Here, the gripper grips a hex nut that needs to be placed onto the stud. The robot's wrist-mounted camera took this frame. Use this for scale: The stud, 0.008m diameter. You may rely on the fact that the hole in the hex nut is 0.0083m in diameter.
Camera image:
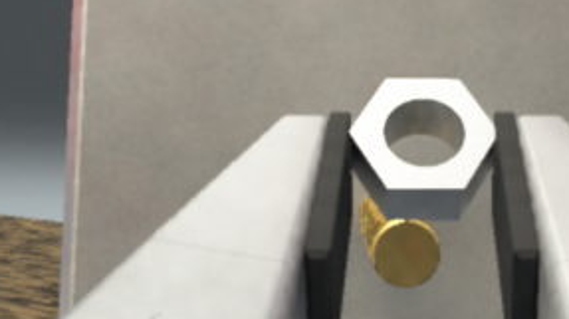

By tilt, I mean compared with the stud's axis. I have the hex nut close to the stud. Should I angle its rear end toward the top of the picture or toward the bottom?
Bottom
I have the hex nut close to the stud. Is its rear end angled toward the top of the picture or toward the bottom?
Top
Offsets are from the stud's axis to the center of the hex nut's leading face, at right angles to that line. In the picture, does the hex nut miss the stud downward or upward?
It misses upward in the picture.
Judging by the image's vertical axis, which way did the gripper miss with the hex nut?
Up
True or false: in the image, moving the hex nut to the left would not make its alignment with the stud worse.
True
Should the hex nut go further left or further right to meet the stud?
left
